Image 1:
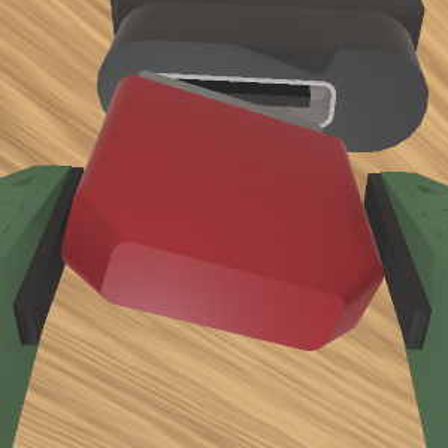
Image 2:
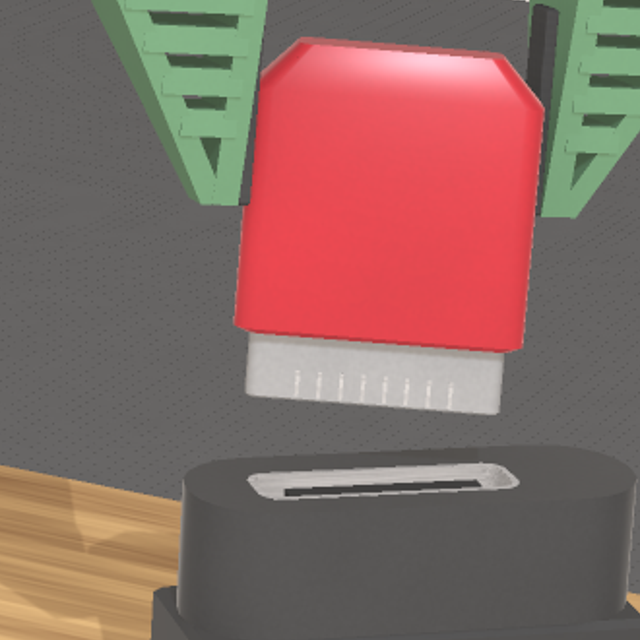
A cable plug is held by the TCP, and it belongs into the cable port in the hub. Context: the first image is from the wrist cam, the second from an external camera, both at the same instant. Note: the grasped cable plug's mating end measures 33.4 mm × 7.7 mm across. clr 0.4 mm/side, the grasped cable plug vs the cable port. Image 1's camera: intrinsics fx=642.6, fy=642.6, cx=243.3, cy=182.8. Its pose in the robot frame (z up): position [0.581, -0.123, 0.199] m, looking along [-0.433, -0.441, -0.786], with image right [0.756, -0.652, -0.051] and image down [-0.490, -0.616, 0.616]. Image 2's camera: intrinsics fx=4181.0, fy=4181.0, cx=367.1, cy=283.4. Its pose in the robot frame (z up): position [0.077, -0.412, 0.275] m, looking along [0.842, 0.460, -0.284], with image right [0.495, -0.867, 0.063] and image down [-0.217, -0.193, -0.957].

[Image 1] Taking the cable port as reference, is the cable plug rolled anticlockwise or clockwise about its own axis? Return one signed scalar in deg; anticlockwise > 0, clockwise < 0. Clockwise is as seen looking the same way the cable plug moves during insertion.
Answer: -17.4
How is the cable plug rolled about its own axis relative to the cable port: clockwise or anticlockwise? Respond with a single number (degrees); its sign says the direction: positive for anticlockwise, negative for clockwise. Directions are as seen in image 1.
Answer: -17.4
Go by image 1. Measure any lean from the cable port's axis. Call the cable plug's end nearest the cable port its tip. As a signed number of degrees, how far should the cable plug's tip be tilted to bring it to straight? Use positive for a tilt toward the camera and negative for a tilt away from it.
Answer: +6.9°
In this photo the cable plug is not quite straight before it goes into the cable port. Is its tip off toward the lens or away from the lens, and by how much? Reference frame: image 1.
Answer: Away from the lens, 6.9°
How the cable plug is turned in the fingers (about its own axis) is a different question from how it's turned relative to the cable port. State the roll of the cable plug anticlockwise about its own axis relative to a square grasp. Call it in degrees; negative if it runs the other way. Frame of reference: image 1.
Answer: -17.4
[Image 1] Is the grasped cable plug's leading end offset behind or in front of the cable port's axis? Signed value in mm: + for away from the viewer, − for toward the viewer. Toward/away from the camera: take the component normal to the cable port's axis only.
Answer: -2.8
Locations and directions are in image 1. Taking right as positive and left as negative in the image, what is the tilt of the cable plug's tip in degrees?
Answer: -2.9°
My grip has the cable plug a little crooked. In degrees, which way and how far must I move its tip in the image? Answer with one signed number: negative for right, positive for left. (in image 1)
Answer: -2.9°
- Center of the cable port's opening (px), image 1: (239, 101)
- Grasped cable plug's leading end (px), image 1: (227, 116)
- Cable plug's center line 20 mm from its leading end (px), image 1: (226, 176)
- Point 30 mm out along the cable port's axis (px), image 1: (227, 203)
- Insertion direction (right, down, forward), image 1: [0.05, -0.62, 0.79]
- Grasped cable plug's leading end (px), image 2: (371, 400)
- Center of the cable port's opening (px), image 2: (384, 481)
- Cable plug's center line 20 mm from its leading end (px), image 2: (384, 251)
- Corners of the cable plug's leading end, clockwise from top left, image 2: (245, 385), (496, 405), (499, 416), (244, 396)
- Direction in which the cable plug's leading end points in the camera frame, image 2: [-0.08, 0.98, 0.16]
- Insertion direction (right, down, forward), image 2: [-0.06, 0.96, 0.28]
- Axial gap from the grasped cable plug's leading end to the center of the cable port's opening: 10.2 mm
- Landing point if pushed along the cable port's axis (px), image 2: (366, 474)
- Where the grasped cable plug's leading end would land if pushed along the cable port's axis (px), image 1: (231, 87)
